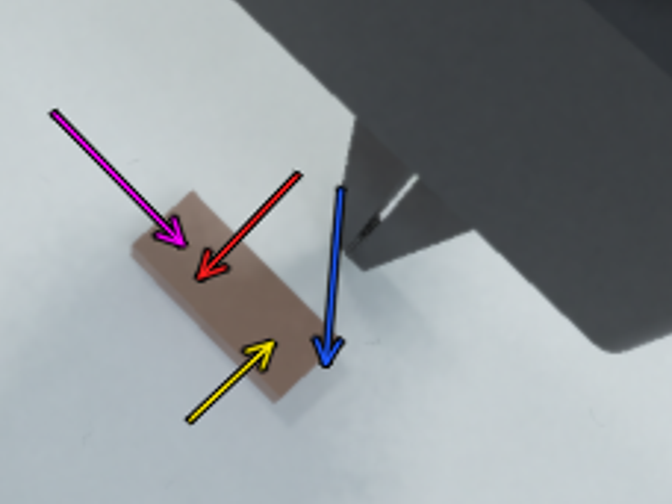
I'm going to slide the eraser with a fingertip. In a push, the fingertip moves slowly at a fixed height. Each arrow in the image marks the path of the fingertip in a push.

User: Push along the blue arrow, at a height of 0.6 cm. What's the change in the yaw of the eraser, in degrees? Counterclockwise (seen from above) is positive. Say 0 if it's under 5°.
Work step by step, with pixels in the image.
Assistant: The push goes from [340, 189] to [325, 363].
In the image, it goes mostly down.
The center of mass is at [233, 296].
The push's line passes right of the center of mass.
Pushing down, right of the center of mass, turns it clockwise.
Answer: -16
